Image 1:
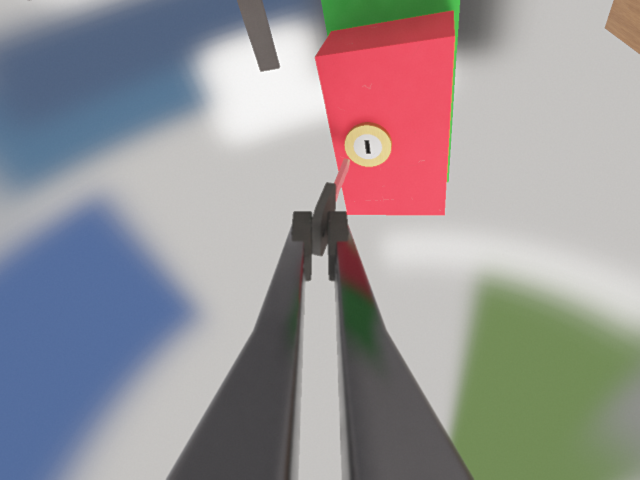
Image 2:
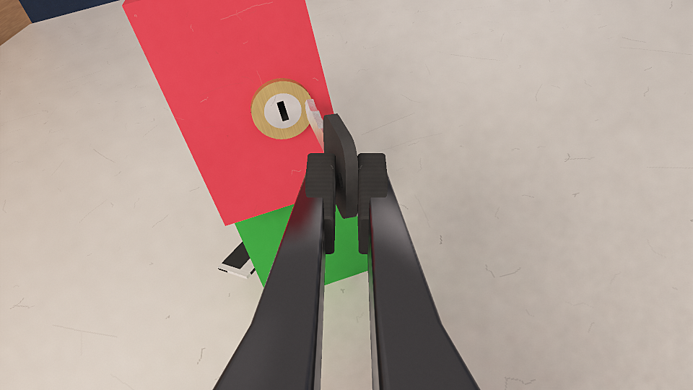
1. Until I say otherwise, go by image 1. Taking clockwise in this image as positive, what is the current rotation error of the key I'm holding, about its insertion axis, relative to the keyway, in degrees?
+12°
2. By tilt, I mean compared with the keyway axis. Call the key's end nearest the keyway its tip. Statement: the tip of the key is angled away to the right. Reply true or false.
true
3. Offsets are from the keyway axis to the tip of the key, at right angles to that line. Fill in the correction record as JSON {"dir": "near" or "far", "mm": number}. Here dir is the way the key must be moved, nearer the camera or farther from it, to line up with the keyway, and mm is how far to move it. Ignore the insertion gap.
{"dir": "near", "mm": 6}
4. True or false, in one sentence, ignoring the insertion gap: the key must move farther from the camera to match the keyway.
False, it must not move farther from the camera.
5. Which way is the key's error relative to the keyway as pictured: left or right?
Left
